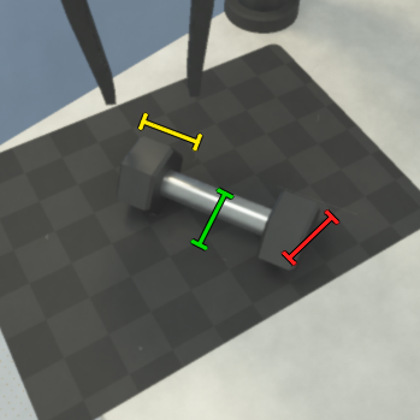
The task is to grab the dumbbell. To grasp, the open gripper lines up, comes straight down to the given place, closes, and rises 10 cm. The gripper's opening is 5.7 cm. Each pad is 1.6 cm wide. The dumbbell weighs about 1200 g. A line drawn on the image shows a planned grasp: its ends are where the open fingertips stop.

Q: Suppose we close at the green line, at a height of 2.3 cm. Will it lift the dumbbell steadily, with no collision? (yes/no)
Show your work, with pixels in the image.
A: Open fingertips: (199, 244) and (225, 193)
Way in: clear.
The fingers overlap it by 1.9 cm from their tips.
Width at the pads: 2.4 cm
Once gripped, the pads press on it head-on.
Weight: about 1200 g
Center of mass: (217, 203), 0.0 cm horizontally from the middle of where it's gripped
The pads can hold that.
Answer: yes
